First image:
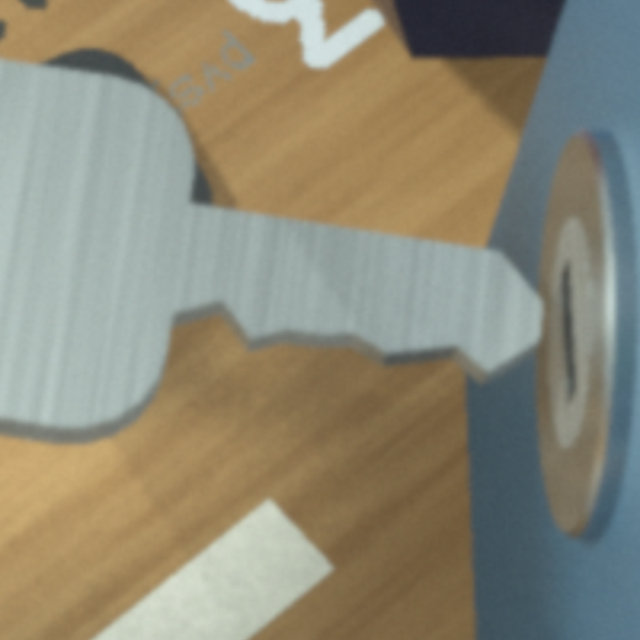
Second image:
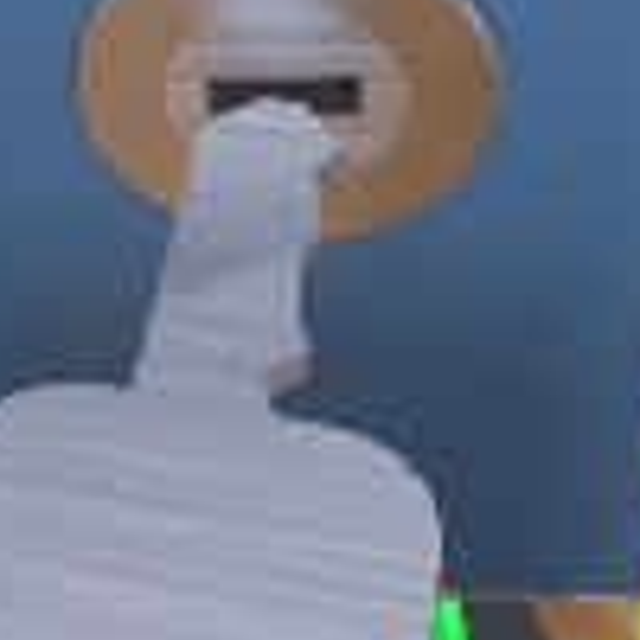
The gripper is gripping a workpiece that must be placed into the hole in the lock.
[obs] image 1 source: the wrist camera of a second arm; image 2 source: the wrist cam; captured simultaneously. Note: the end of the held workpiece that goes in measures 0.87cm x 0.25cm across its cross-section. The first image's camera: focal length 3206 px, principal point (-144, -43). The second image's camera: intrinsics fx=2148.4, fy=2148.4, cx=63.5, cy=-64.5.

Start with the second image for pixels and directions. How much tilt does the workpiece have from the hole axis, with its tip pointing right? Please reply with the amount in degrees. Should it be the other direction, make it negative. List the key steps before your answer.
Tip at (282, 116)
30 mm back along its center line: (186, 539)
If it were straight, that would be at (260, 544)
The difference has a component of 74.8 px left
At about 20.49 px/mm, that's 74.8 / 20.49 = 3.7 mm
Its rear end leans asin(3.7 / 30) = 7° that way, so its tip points right
Final answer: 7
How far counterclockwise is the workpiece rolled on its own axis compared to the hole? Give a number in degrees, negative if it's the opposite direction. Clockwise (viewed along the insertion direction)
-5
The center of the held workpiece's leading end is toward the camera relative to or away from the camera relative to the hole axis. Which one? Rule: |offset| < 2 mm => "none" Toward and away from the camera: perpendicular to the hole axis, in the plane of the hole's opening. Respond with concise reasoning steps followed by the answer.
The second image: tip at (282, 116), hole at (283, 96)
The first image: tip at (538, 328), hole at (569, 332)
Let g be the gap along the axis, d the offset away from the second image's camera, and s the offset to the right in the second image
s ≈ 0.0 mm
In the second image it looks 1.2 mm out along the axis: 0.69 g + 0.73 d = 1.2
In the first image it looks 1.9 mm out along the axis: 0.98 g + 0.16 d - 0.06 s = 1.9
Solving: g = 2.0 mm, d = -0.2 mm
Final answer: none
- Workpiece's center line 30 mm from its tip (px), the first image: (72, 255)
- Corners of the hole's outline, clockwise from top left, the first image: (569, 256), (577, 388), (569, 408), (561, 278)
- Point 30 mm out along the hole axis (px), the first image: (98, 308)
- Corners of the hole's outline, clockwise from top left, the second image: (205, 78), (360, 77), (361, 114), (209, 114)
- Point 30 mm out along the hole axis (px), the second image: (262, 513)
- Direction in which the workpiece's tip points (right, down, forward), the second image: [0.23, -0.63, 0.74]
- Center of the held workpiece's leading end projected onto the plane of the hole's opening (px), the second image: (283, 93)
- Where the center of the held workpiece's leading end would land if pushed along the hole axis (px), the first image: (569, 330)
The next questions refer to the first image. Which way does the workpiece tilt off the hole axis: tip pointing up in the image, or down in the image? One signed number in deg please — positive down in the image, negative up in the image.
6
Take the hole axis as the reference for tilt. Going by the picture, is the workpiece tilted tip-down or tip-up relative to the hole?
tip-down
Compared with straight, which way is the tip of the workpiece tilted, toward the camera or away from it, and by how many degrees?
Toward the camera, 3°
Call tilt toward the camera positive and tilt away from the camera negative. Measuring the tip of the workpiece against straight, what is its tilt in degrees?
+3°
